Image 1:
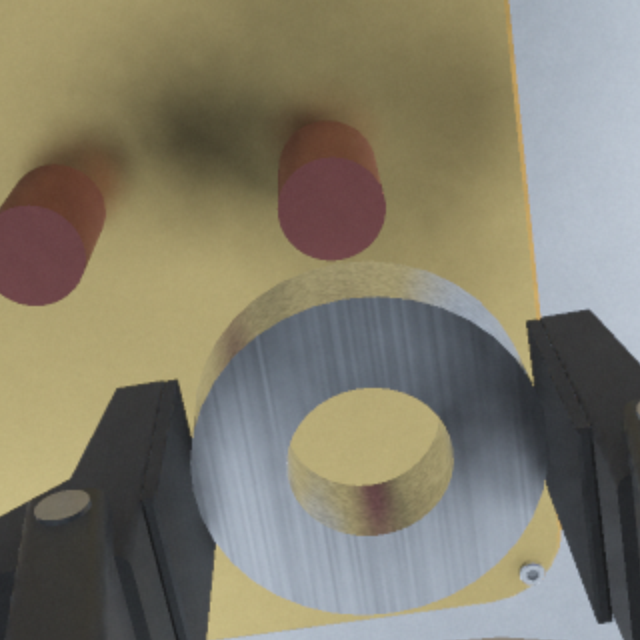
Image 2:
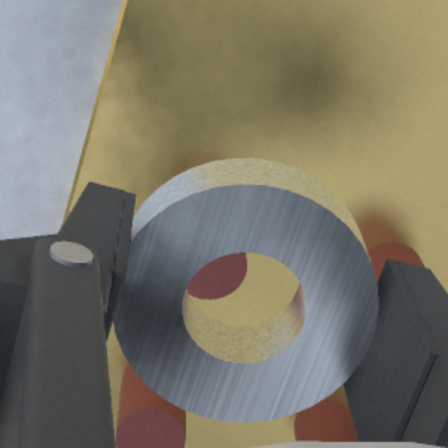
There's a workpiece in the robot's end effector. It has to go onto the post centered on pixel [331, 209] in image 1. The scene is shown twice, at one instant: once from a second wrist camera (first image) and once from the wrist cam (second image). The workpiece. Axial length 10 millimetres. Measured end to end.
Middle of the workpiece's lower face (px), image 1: (361, 417)
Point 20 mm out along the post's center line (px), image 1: (337, 265)
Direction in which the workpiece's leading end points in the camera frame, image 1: [-0.03, -0.35, 0.94]
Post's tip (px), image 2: (209, 265)
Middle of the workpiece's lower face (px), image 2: (242, 274)
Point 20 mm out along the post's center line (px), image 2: (212, 322)
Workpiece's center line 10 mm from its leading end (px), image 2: (244, 308)
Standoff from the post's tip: 29.6 mm
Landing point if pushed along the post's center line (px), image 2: (232, 196)
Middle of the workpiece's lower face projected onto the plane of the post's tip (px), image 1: (349, 311)
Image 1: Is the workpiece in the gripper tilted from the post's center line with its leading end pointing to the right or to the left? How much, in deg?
Left, 2 degrees
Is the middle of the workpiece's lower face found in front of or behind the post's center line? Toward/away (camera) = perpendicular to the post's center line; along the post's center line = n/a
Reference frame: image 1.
Behind
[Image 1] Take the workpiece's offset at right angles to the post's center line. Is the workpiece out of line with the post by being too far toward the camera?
No
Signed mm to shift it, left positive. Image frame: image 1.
0.7 mm
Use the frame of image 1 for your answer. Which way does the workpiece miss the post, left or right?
right
